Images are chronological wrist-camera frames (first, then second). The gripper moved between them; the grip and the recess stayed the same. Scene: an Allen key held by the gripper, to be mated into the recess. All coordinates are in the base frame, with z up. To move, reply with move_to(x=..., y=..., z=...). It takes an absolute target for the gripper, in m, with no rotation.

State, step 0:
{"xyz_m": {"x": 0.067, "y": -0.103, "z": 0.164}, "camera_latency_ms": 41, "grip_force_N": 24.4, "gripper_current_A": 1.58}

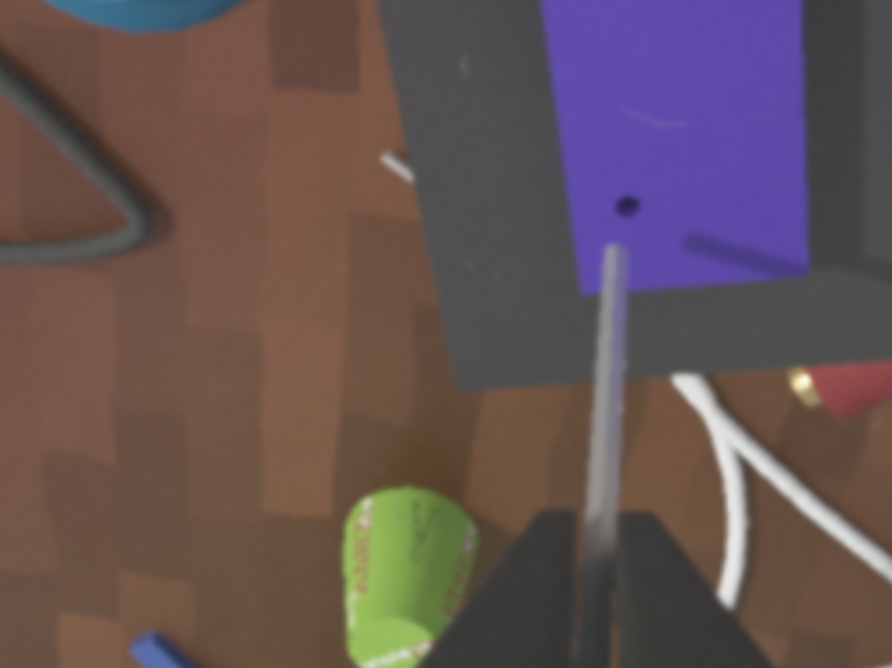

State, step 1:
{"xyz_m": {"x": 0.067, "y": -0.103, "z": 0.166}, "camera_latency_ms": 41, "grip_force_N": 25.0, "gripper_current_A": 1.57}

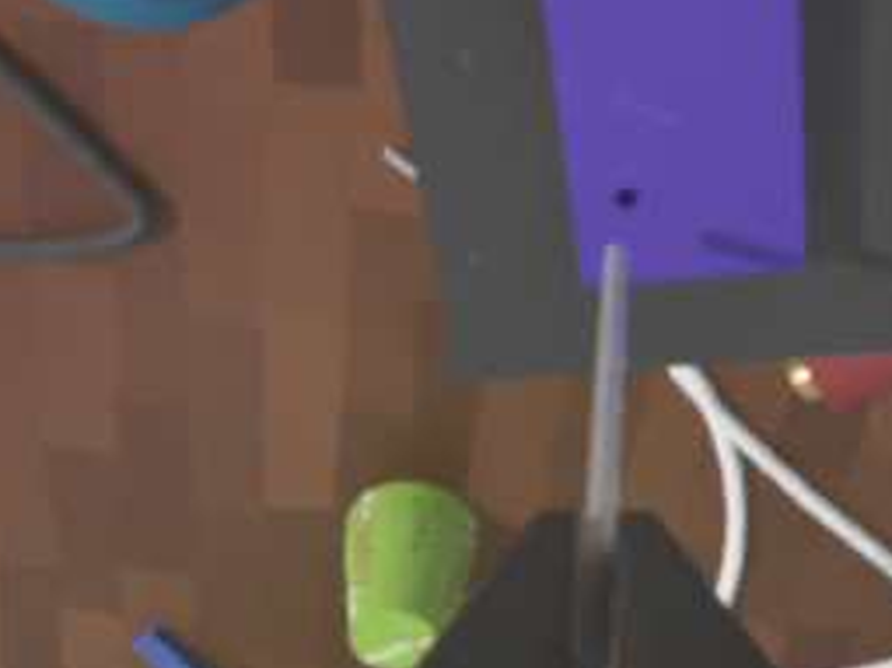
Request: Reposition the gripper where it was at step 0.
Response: move_to(x=0.067, y=-0.103, z=0.164)
